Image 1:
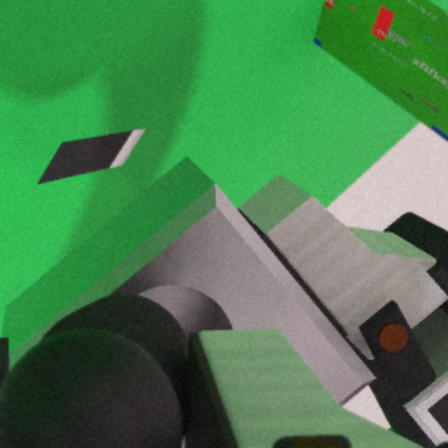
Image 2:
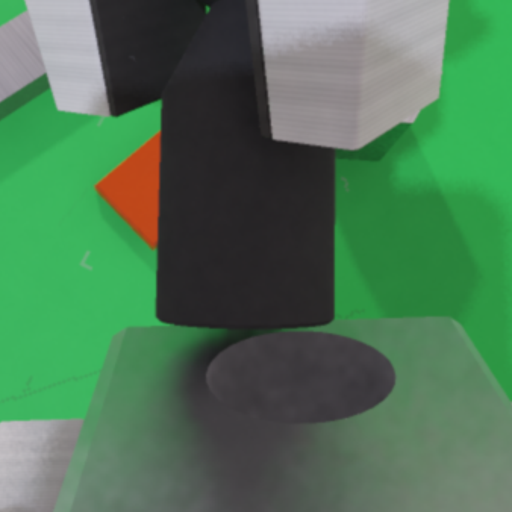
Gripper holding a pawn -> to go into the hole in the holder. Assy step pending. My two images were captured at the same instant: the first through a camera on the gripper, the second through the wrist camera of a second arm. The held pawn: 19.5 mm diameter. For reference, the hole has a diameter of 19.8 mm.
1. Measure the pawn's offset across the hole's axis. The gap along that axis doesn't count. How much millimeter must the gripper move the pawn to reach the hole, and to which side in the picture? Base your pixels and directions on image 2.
6 mm to the right
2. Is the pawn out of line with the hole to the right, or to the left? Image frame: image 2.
left
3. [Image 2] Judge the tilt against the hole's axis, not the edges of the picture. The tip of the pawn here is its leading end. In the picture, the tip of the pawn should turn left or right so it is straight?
right
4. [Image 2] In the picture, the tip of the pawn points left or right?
left
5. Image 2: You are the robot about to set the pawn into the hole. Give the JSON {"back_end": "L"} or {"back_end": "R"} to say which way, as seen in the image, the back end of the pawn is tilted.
{"back_end": "R"}
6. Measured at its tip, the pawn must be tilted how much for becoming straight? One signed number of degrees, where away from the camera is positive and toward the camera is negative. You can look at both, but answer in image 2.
+20°
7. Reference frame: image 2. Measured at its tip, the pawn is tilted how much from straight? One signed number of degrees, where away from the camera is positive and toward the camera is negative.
-20°
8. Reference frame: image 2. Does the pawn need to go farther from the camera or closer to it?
Closer to the camera, by 4 mm.
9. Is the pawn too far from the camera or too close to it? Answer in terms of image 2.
Too far from the camera, by 4 mm.
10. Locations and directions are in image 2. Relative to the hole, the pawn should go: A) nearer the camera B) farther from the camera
A
